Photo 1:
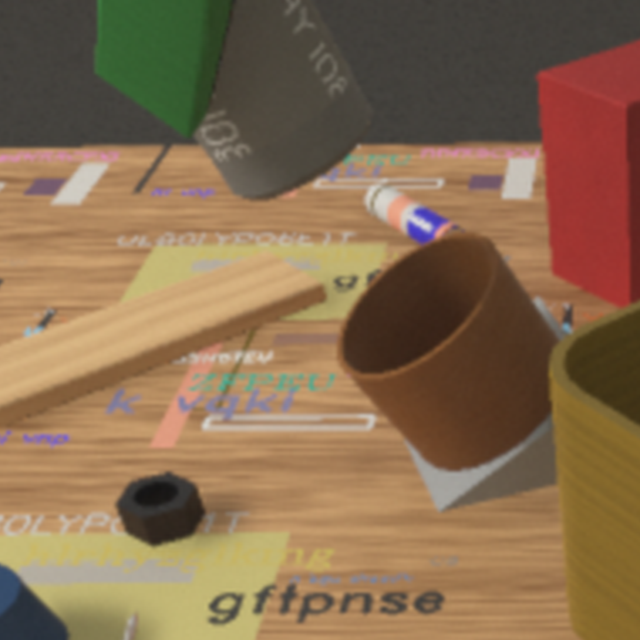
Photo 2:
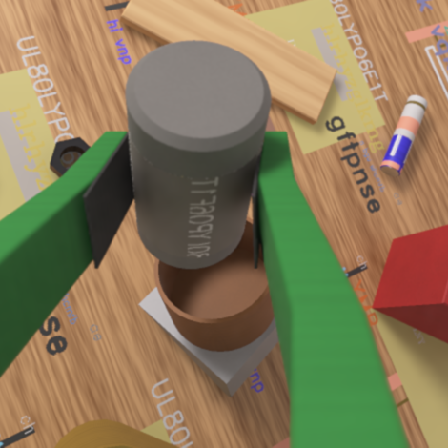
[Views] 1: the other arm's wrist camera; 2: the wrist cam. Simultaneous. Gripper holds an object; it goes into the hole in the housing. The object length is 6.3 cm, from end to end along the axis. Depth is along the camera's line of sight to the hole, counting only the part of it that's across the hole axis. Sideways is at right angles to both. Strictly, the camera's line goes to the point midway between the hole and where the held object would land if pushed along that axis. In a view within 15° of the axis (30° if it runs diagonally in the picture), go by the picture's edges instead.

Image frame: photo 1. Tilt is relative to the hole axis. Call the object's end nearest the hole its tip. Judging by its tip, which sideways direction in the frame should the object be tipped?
Right

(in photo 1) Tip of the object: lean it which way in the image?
Right

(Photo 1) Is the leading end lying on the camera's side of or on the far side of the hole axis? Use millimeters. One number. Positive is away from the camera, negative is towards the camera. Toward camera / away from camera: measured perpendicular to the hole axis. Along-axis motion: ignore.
-6

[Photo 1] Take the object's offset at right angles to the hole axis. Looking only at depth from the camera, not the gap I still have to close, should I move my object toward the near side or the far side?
Toward the far side.

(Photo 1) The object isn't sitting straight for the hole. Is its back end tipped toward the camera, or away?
Away

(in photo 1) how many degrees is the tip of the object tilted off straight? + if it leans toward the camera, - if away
+6°
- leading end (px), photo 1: (306, 159)
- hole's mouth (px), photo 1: (415, 304)
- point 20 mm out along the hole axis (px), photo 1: (360, 235)
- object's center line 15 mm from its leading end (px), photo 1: (262, 85)
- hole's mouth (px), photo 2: (215, 263)
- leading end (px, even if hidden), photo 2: (191, 222)
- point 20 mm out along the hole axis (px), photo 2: (209, 238)
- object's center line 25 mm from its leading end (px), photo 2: (194, 178)
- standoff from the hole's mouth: 41 mm
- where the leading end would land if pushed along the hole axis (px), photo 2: (207, 277)
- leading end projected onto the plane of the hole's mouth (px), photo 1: (426, 311)
